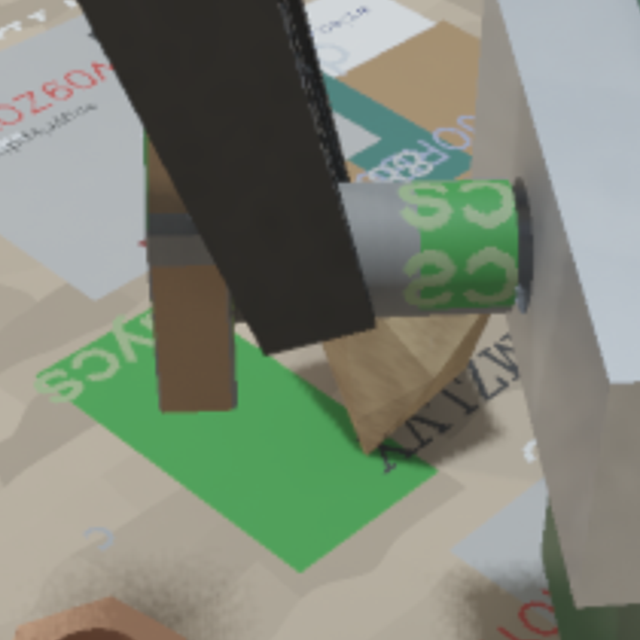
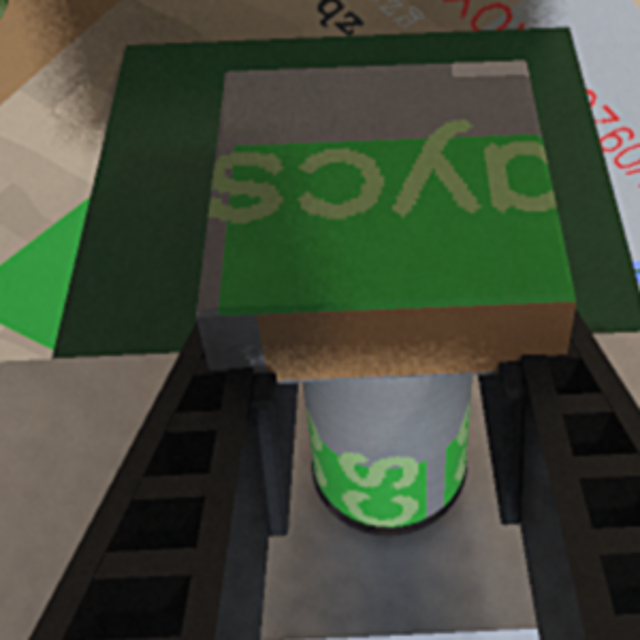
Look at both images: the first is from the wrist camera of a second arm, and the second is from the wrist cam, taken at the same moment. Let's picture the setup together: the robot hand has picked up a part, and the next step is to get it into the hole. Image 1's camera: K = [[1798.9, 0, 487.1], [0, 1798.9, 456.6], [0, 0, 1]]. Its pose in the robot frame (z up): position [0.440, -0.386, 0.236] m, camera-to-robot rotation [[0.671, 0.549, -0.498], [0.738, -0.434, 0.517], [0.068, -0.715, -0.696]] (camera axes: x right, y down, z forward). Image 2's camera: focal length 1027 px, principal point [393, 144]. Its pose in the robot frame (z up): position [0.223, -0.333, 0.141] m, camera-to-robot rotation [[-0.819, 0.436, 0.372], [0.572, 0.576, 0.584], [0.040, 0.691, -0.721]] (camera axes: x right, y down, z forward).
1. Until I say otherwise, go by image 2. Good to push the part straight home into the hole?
Yes. It's lined up and straight, so guide it straight in.
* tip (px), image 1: [506, 245]
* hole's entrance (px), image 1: [520, 245]
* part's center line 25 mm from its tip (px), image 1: [339, 251]
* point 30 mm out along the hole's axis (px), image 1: [319, 253]
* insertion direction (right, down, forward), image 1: [0.99, -0.06, 0.15]
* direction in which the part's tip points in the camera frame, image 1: [0.99, -0.05, 0.15]
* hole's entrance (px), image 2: [389, 460]
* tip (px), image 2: [389, 452]
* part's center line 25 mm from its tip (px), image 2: [386, 339]
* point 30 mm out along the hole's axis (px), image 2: [383, 323]
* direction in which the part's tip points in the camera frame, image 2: [0.01, 0.72, 0.69]
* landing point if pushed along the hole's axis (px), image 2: [390, 460]
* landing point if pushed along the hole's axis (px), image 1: [520, 245]
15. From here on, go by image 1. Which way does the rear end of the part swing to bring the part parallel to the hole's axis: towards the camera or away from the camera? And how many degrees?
0°
